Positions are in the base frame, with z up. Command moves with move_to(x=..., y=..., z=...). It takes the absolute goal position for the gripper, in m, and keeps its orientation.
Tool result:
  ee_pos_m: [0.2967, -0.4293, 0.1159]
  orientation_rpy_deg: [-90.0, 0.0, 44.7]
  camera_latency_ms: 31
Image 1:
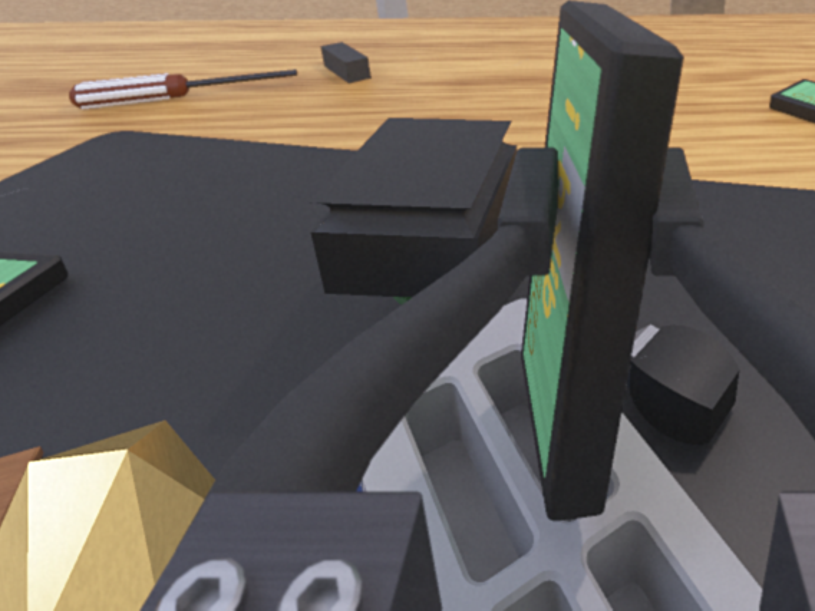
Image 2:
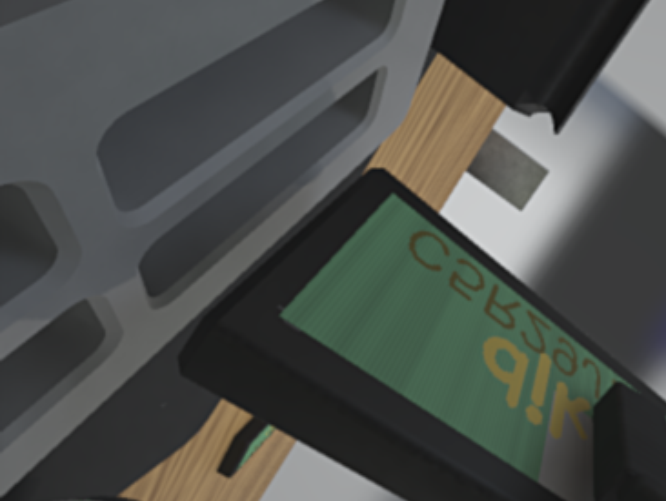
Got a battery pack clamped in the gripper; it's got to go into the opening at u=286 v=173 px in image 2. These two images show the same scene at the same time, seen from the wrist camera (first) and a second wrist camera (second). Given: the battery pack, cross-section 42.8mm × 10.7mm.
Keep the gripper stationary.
move_to(x=0.2967, y=-0.4293, z=0.1159)
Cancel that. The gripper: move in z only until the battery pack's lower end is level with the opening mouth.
move_to(x=0.2967, y=-0.4293, z=0.1087)
